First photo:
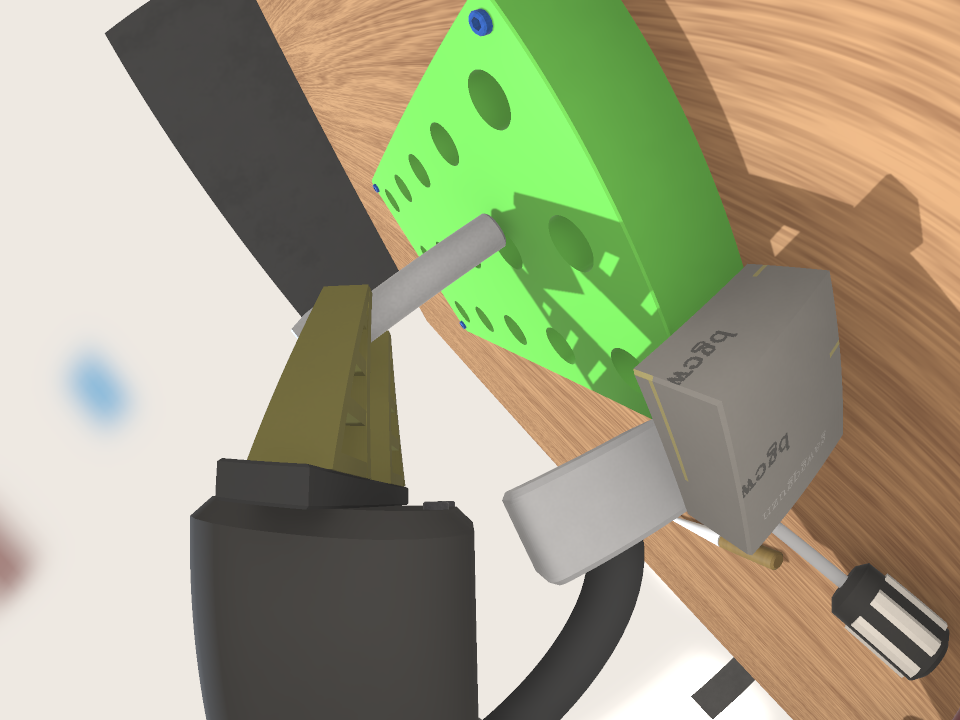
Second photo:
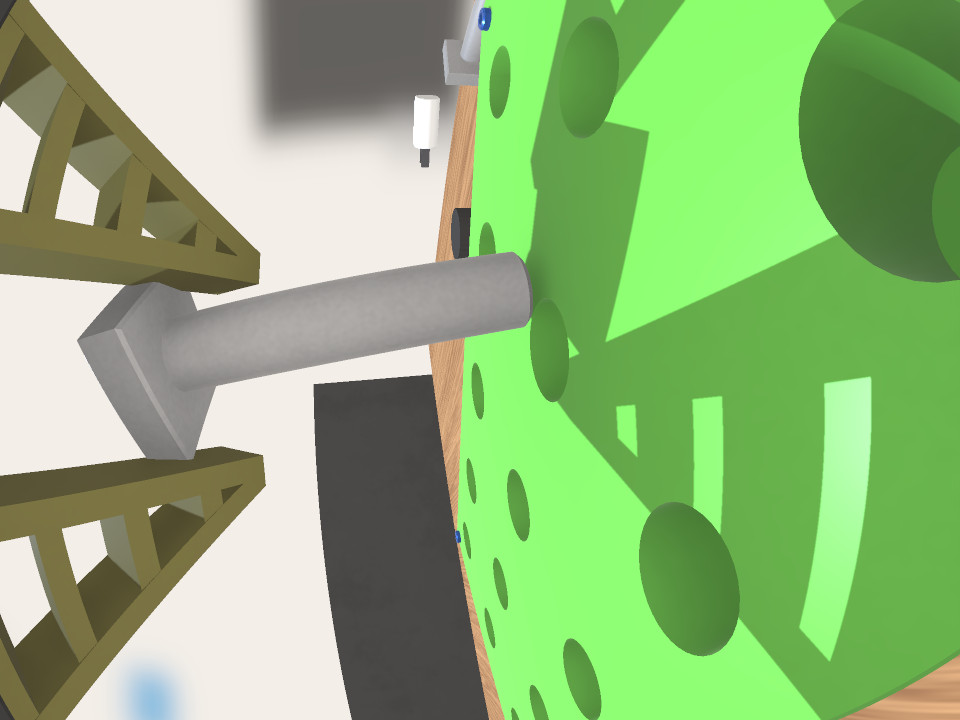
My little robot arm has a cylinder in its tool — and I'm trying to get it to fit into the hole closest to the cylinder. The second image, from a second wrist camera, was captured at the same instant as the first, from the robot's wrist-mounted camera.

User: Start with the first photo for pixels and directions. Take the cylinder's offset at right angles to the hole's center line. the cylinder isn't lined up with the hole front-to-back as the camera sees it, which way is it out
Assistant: forward, toward the camera

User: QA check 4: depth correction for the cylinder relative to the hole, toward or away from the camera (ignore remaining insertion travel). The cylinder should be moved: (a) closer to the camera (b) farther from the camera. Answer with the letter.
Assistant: b

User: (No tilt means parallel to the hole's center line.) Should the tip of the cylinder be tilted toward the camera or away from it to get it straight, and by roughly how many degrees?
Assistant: Away from the camera, 6.0°

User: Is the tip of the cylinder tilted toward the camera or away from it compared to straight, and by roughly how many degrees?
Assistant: Toward the camera, 6.0°

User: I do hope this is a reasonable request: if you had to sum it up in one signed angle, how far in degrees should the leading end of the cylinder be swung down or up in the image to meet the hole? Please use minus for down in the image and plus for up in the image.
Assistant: -1.6°

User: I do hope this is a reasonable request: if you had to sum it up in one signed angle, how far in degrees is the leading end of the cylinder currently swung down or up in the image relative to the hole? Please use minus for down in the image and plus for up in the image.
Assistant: +1.6°

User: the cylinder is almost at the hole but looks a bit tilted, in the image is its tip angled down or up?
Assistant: its tip is angled up.

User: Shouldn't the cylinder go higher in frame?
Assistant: No

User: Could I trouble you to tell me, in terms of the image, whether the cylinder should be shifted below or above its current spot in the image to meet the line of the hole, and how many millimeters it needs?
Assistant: Below, 6.2 mm

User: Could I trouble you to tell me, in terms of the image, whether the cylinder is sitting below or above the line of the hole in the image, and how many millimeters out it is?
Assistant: Above, 6.2 mm
